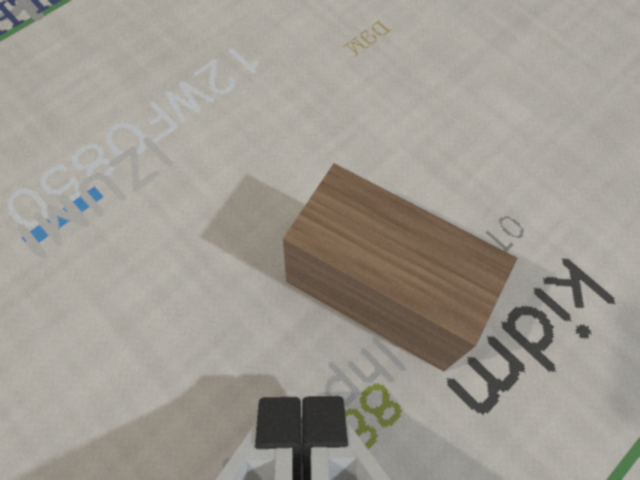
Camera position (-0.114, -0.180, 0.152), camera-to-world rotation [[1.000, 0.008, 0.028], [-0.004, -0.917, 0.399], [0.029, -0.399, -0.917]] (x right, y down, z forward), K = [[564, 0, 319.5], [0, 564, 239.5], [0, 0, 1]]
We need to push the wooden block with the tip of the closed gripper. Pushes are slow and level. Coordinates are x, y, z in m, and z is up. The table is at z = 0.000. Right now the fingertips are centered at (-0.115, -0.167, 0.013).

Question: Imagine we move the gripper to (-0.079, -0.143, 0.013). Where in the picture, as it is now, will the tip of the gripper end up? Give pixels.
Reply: (444, 327)

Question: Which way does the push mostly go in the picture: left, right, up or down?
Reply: right

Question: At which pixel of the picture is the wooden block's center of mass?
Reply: (390, 271)

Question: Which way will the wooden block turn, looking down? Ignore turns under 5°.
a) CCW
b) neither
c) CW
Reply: a
